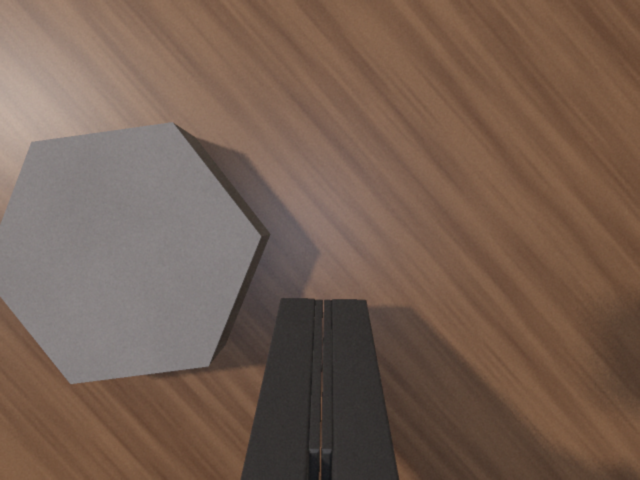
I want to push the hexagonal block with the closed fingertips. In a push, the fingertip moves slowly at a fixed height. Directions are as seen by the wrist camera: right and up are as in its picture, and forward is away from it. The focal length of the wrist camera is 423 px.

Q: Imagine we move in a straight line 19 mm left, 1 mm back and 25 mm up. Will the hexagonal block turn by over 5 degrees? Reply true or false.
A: true

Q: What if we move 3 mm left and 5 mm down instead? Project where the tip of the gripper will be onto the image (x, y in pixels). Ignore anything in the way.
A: (308, 353)
